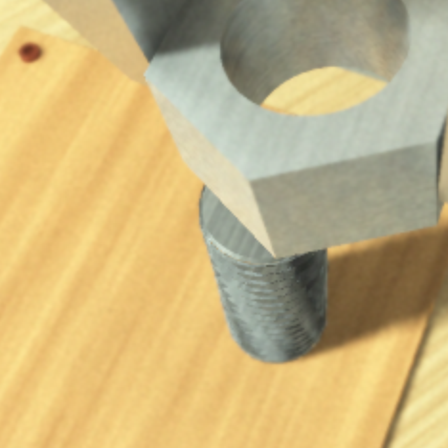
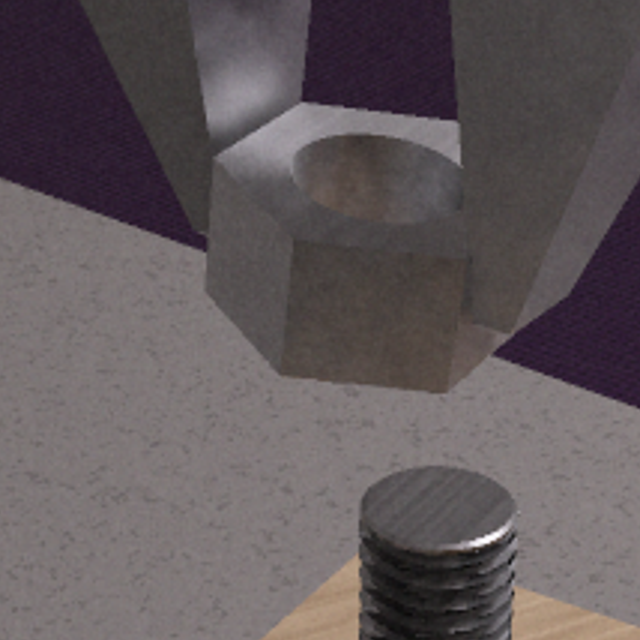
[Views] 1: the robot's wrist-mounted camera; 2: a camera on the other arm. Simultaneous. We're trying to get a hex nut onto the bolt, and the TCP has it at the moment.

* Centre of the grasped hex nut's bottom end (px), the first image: (331, 131)
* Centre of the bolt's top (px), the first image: (262, 202)
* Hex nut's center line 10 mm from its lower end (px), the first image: (319, 65)
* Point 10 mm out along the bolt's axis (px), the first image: (257, 159)
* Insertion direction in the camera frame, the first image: [0.02, 0.41, 0.91]
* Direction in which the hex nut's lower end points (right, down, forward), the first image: [0.14, 0.46, 0.88]
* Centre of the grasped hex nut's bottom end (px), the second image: (363, 312)
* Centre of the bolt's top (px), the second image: (439, 504)
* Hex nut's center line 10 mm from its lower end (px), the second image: (376, 214)
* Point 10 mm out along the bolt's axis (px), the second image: (441, 412)
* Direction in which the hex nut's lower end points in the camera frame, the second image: [-0.14, 0.73, 0.66]
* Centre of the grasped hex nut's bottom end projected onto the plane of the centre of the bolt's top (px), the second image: (362, 485)
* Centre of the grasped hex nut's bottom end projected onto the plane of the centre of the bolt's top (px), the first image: (329, 217)
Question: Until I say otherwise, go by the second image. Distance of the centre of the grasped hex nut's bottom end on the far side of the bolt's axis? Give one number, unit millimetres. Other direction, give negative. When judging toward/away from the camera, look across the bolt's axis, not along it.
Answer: 3
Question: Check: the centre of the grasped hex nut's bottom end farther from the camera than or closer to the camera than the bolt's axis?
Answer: Farther
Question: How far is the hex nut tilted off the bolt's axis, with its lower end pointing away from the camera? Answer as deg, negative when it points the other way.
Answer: 4
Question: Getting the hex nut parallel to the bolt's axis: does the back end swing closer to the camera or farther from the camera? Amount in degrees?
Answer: Farther, 4 degrees
